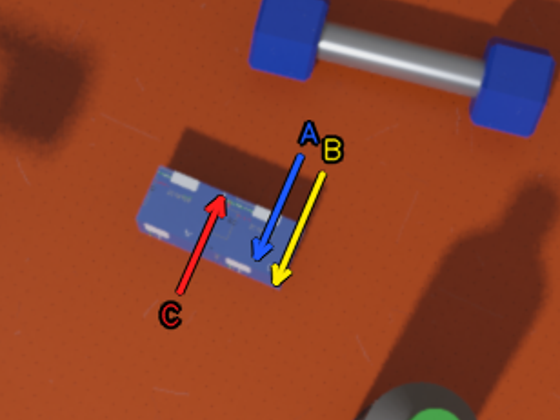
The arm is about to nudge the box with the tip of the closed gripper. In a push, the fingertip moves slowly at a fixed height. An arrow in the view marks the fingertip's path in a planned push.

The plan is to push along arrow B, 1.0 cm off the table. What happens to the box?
It slides, and turns clockwise by about 40° (seen from above).
